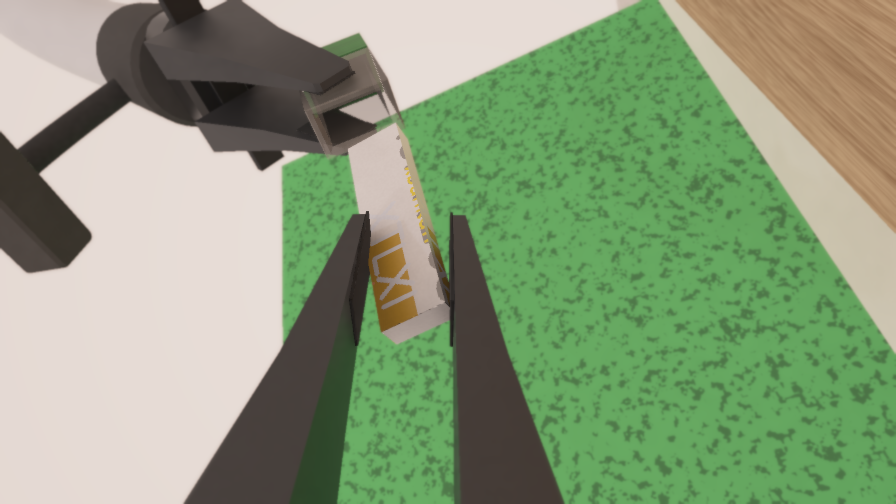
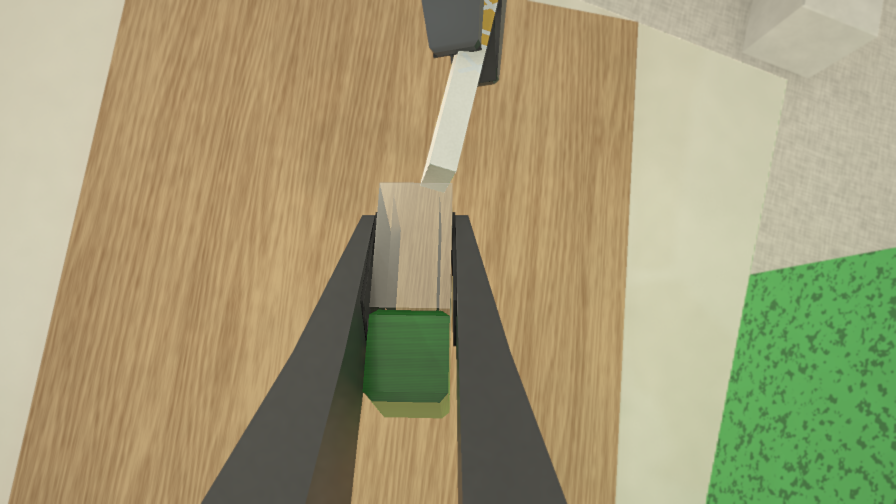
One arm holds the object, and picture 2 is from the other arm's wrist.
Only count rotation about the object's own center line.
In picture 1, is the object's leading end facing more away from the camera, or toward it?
away
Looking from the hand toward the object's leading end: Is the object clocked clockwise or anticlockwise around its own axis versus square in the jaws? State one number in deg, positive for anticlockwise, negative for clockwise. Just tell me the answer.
26
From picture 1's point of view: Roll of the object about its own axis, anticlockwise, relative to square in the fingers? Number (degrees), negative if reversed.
26
